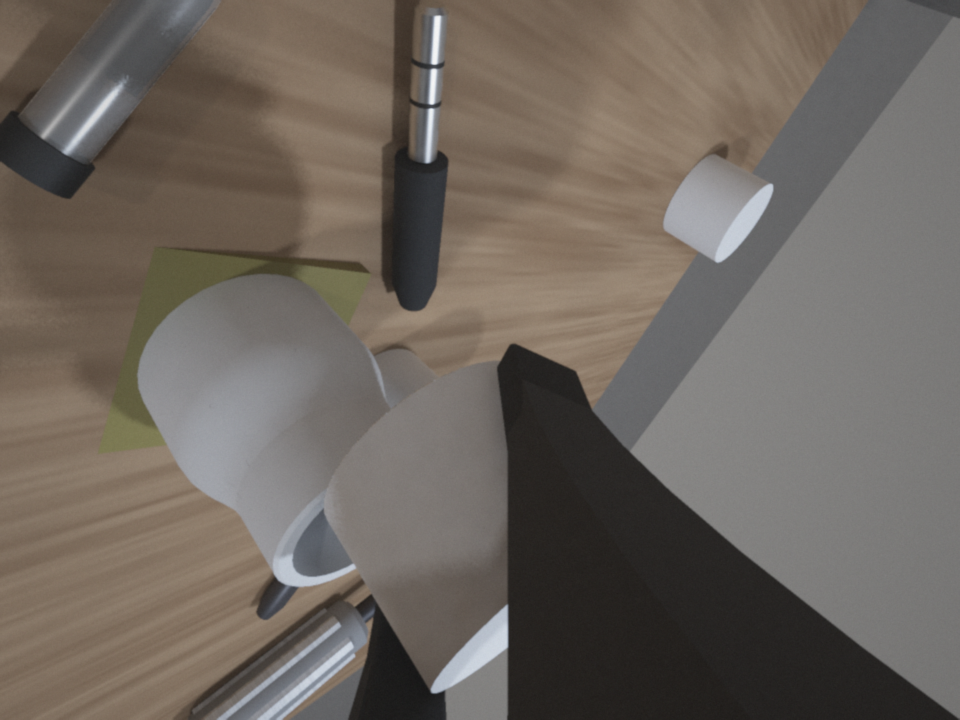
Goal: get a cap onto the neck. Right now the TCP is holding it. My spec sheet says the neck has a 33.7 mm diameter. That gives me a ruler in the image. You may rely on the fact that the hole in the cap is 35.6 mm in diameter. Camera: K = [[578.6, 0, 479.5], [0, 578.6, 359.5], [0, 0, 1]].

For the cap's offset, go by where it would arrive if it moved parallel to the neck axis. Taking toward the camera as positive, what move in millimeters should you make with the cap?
-13.5 mm

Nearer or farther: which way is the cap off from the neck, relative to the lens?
Nearer

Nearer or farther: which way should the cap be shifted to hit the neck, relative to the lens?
Farther

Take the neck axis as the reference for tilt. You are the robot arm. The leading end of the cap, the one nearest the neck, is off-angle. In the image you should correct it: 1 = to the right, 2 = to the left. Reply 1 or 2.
2

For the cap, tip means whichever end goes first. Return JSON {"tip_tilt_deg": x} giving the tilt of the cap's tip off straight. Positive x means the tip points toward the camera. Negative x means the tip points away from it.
{"tip_tilt_deg": 3}

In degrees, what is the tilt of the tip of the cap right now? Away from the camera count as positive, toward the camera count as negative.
-3°

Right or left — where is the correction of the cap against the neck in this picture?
Left
